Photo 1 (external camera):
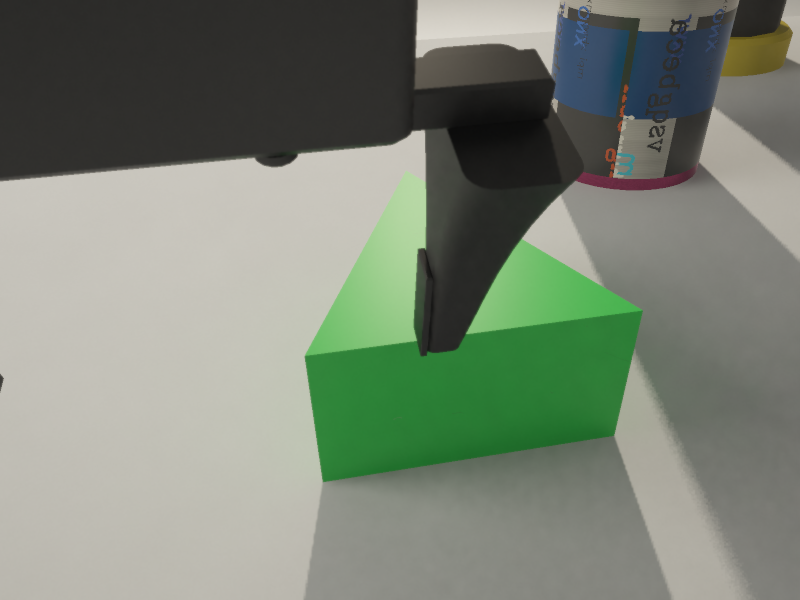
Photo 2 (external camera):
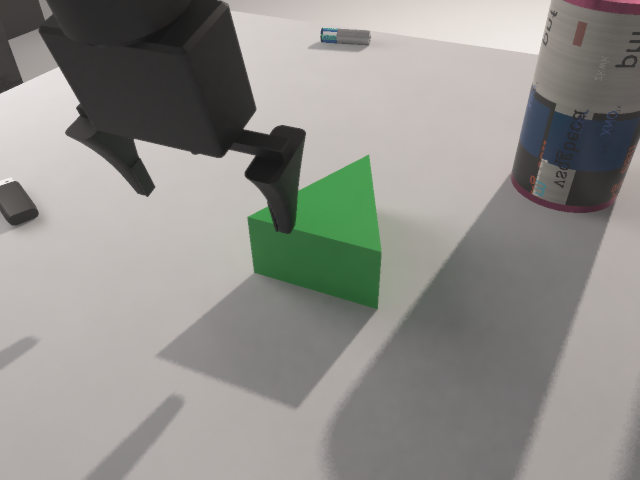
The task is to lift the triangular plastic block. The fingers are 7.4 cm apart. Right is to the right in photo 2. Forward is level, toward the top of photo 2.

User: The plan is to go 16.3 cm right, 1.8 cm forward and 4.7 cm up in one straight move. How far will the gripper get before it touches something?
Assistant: All the way
